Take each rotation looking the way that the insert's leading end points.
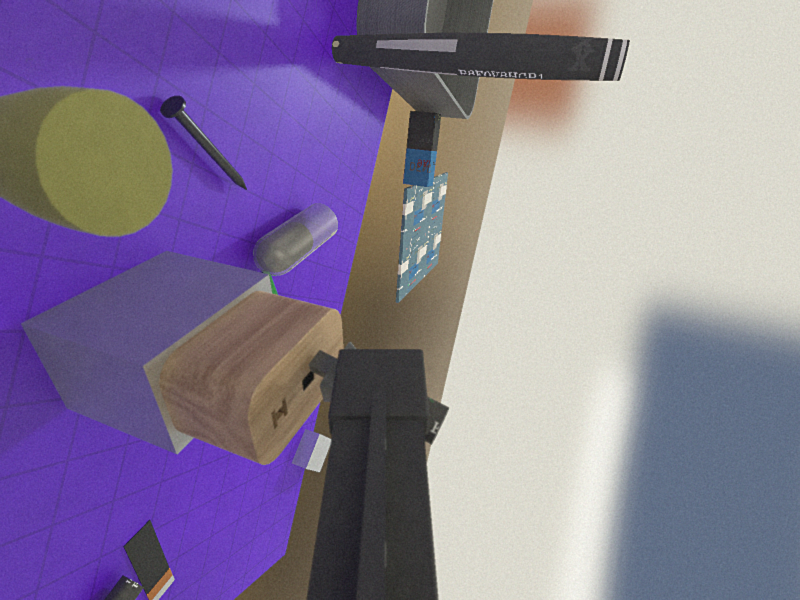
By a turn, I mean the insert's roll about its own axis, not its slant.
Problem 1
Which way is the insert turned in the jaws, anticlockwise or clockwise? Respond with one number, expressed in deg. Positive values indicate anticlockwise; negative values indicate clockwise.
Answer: 19
